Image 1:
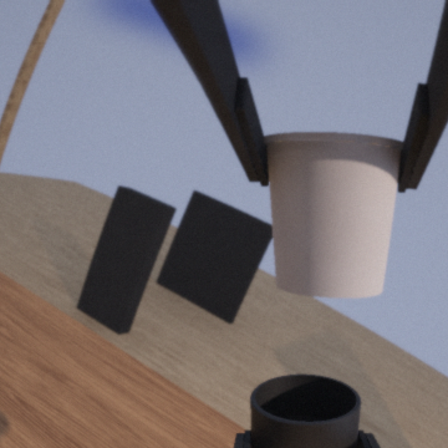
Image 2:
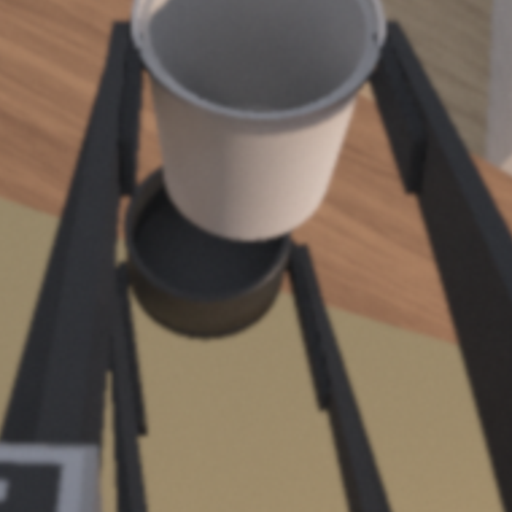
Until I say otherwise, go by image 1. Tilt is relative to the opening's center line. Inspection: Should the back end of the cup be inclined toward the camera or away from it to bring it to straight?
The back end should be inclined 3° toward the camera.
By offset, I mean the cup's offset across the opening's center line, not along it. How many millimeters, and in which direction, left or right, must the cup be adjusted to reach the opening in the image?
6 mm, left
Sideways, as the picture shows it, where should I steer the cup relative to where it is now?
Further left
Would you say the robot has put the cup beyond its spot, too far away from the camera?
No
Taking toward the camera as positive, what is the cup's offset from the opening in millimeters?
10 mm
